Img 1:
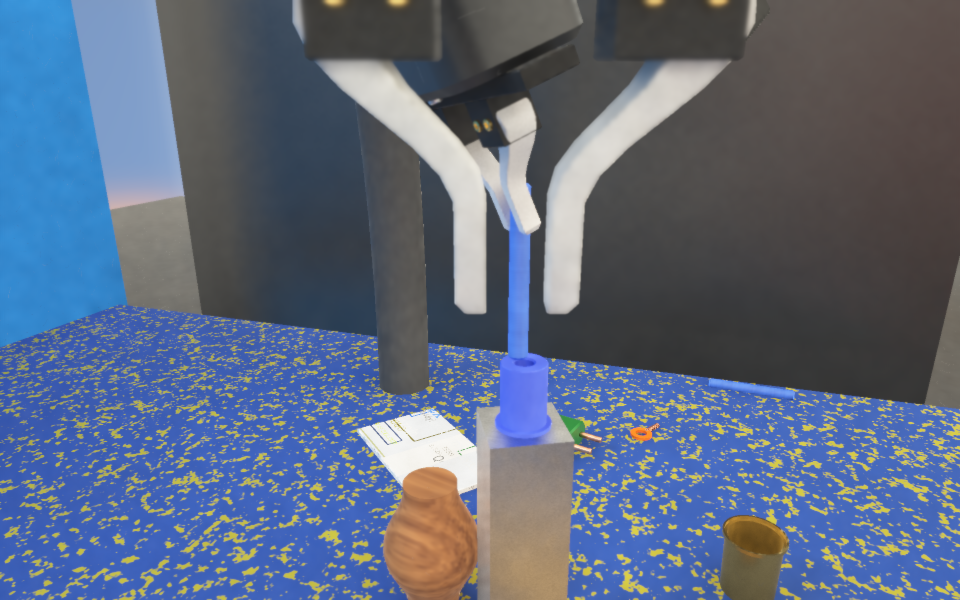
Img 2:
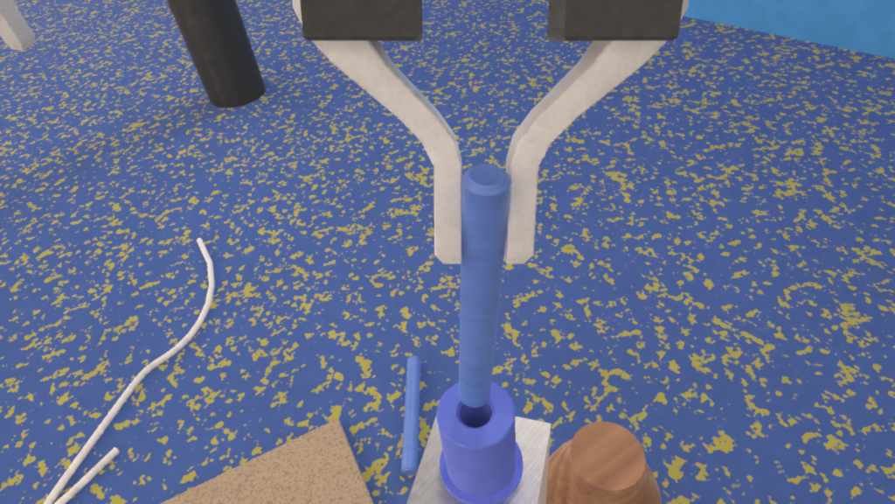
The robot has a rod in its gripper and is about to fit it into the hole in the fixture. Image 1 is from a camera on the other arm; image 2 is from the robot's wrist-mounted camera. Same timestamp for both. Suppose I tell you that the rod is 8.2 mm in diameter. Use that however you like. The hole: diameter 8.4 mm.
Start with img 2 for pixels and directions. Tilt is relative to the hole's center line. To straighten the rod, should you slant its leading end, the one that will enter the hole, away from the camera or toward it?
toward
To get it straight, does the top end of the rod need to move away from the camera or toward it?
Away
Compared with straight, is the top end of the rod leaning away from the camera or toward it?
Toward
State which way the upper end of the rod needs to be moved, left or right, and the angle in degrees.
Left, 5 degrees
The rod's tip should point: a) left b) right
b
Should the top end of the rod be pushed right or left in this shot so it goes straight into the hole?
Left.
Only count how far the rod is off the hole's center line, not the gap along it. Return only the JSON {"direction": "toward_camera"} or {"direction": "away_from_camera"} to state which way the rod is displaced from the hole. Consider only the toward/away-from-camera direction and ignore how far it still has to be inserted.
{"direction": "away_from_camera"}
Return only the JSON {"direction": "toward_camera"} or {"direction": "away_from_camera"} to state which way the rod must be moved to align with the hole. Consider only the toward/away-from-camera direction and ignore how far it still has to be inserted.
{"direction": "toward_camera"}
